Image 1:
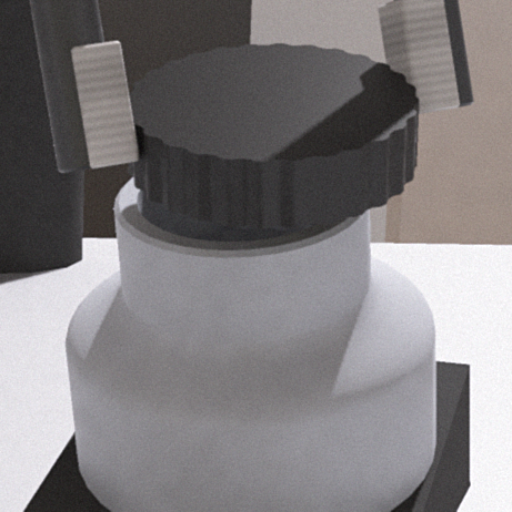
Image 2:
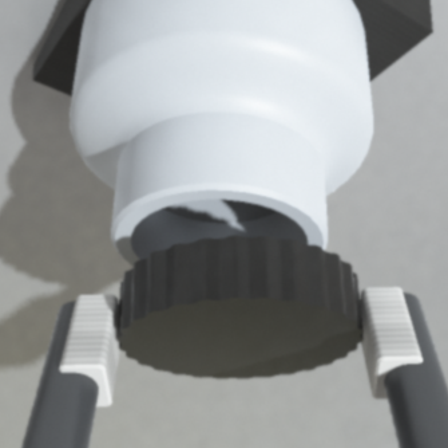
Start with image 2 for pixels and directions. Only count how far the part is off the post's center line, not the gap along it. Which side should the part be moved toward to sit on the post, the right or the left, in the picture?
left

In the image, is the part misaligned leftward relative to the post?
No

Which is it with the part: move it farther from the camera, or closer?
Move it closer to the camera, 5.8 mm.

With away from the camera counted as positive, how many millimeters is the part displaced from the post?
5.8 mm

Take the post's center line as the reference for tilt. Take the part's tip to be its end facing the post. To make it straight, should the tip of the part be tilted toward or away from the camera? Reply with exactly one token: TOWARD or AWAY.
AWAY

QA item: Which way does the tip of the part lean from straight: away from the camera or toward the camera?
The tip leans 2° toward the camera.

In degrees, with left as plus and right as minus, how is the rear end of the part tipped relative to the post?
-2°

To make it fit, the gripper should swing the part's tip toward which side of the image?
Right
